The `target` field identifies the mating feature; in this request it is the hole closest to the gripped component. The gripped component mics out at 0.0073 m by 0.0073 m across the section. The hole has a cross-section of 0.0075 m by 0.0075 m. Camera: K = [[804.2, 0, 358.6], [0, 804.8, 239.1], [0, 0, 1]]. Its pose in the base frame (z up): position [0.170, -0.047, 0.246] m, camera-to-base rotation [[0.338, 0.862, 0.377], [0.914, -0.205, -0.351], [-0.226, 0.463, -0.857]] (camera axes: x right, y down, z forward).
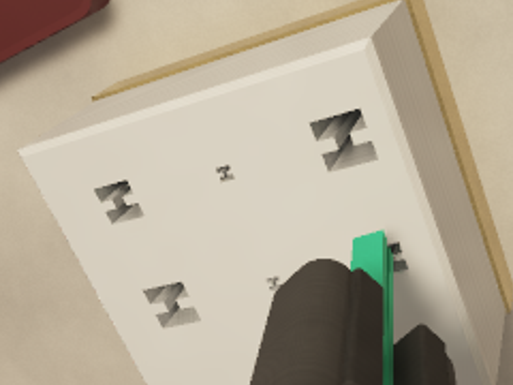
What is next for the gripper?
Swing the gripped component's back end 9° to the left and 6° further from the camera, pivoting on its tip. Shift the gripped component 4.6 mm to the right and 6.8 mm further from the camera. Then slide it straight in.
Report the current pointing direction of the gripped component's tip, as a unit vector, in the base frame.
[-0.02, -0.19, -0.98]
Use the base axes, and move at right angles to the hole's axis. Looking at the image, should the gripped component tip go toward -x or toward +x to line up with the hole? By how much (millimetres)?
8.2 mm +x
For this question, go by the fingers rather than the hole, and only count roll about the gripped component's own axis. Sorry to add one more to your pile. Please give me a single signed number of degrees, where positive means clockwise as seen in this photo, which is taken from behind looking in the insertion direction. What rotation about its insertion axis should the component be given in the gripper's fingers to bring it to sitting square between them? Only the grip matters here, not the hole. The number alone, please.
-26
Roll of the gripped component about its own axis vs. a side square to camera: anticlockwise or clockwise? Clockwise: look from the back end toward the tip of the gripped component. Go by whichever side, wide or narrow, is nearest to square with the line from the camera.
anticlockwise
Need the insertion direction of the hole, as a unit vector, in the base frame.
[0.00, 0.00, -1.00]
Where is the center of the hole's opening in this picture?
[389, 259]
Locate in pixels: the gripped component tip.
[373, 247]
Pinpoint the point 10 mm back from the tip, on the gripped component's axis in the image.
[372, 267]
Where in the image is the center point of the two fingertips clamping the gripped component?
[364, 337]
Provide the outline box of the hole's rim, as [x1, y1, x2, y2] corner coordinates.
[369, 244, 408, 275]
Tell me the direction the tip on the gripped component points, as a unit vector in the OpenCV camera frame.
[0.04, -0.43, 0.90]
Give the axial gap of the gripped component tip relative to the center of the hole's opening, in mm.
8.7
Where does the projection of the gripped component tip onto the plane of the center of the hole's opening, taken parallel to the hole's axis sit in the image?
[380, 230]
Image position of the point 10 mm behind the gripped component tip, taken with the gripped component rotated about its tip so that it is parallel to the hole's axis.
[363, 268]
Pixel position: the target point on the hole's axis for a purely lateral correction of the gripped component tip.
[381, 277]
